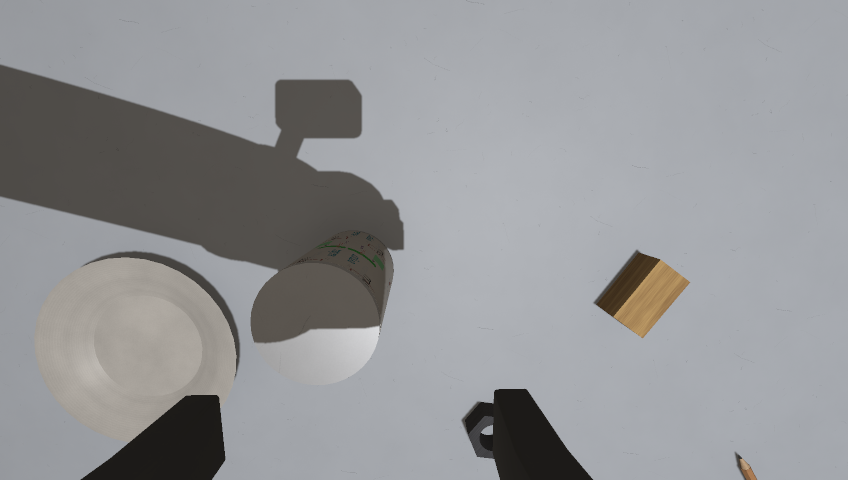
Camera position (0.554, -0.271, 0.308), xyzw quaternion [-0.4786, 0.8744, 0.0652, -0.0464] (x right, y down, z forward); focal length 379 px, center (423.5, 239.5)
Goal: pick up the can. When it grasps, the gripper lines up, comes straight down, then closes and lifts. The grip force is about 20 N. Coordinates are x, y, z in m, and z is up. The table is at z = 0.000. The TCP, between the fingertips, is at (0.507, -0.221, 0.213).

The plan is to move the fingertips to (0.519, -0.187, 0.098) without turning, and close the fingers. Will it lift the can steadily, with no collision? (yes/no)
yes

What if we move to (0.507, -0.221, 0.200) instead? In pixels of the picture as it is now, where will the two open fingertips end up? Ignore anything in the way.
(245, 399) and (484, 395)

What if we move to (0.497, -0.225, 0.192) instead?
(282, 403) and (505, 399)

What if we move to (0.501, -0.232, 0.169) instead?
(310, 352) and (501, 349)

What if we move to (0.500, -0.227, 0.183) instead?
(289, 379) and (499, 375)

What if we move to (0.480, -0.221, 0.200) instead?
(295, 465) and (527, 459)

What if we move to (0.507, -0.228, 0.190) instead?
(274, 373) and (496, 369)

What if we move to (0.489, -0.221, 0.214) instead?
(260, 479) and (525, 472)

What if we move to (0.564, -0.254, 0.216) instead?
(179, 183) and (489, 180)
